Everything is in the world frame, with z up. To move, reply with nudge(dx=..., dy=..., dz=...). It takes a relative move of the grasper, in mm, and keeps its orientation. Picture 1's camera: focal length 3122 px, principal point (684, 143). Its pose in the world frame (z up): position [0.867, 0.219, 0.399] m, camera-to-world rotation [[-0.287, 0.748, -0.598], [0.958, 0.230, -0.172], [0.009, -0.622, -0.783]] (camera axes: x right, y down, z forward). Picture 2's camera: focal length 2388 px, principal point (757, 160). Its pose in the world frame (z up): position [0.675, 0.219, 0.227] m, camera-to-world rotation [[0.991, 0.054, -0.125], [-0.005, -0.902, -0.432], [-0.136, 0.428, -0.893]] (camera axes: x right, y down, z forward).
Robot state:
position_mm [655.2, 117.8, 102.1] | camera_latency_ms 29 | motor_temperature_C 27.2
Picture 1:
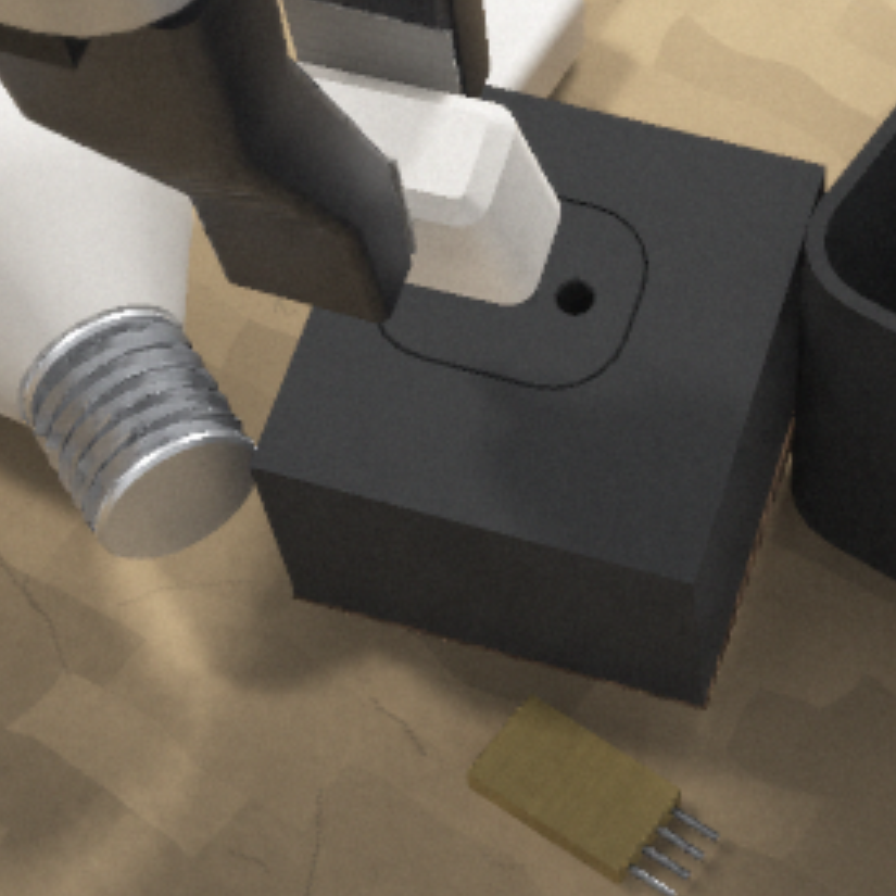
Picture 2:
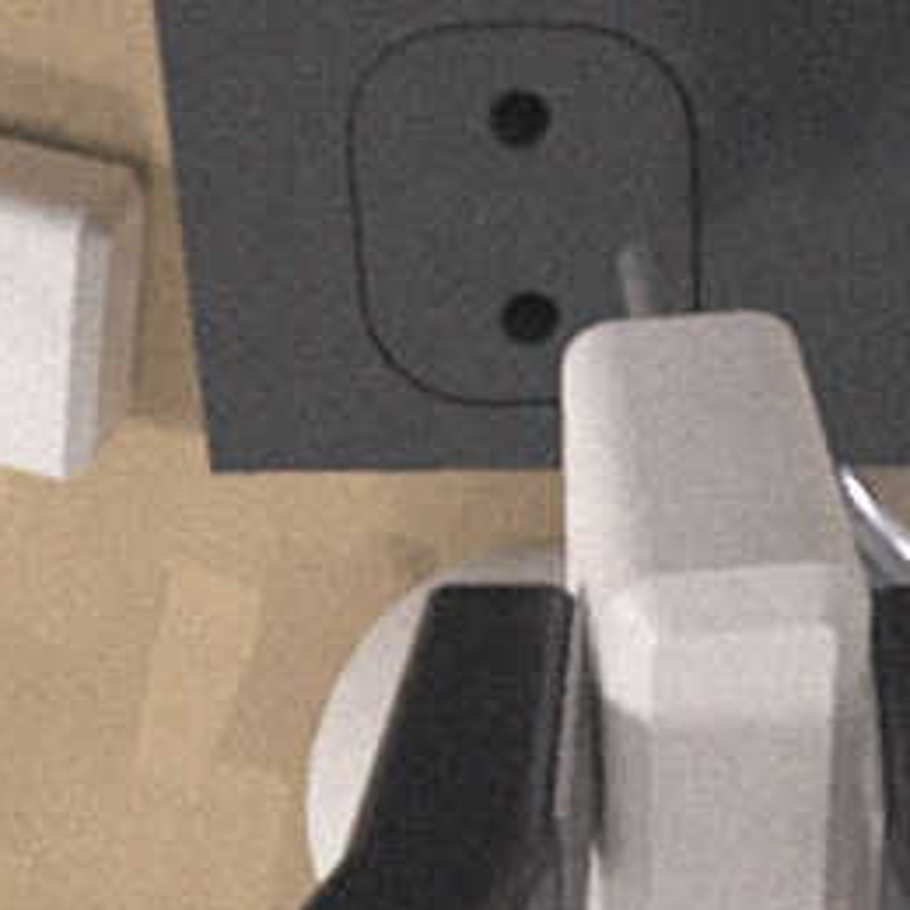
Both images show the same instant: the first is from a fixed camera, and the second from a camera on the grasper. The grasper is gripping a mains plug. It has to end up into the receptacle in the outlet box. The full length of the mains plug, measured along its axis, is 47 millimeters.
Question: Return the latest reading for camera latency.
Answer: 29 ms

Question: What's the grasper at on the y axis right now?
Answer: 117.8 mm

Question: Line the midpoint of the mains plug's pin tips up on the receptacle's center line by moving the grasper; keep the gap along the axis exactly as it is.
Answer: nudge(dx=-10.8, dy=2.1, dz=1.6)
